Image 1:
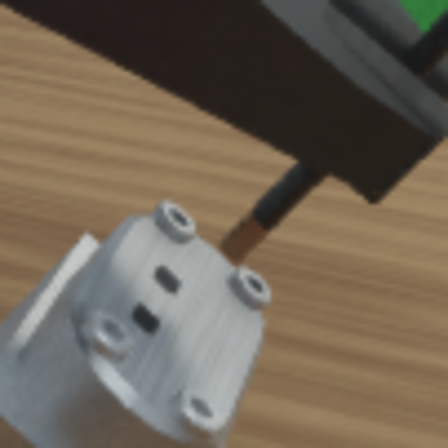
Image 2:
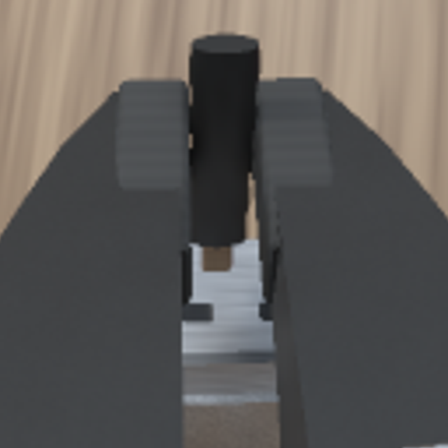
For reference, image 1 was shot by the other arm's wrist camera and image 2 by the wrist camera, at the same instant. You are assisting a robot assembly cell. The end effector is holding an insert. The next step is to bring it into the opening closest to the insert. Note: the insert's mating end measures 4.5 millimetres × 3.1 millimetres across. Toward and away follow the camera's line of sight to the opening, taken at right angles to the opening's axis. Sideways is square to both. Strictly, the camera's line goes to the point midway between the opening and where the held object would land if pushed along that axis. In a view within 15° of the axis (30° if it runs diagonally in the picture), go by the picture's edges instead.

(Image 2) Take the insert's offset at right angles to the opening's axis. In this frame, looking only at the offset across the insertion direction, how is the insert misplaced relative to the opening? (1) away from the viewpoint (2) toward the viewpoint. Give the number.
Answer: 1
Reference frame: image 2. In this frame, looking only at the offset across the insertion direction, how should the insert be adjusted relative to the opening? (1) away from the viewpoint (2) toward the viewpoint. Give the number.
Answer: 2
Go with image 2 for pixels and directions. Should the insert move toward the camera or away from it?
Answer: toward
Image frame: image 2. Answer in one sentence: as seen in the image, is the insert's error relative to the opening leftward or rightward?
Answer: Its error is rightward.
